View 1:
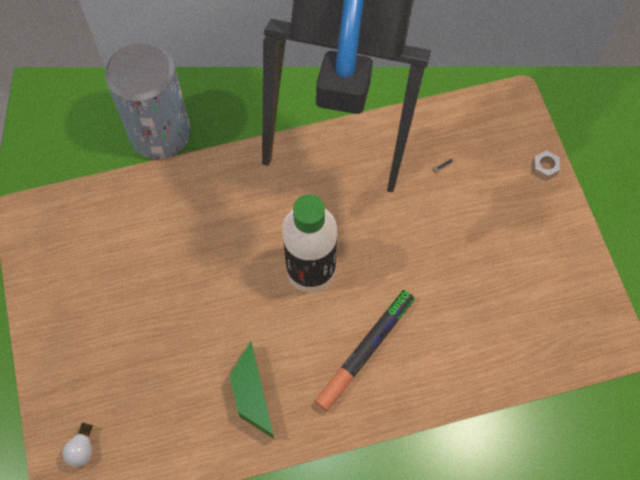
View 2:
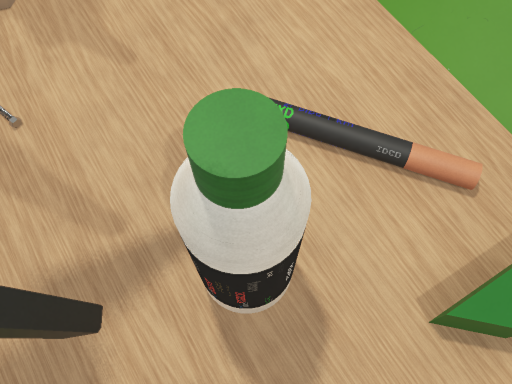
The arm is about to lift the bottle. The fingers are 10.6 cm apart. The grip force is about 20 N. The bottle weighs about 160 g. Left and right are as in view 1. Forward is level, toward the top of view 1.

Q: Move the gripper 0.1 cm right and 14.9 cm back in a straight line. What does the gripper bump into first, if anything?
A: Nothing
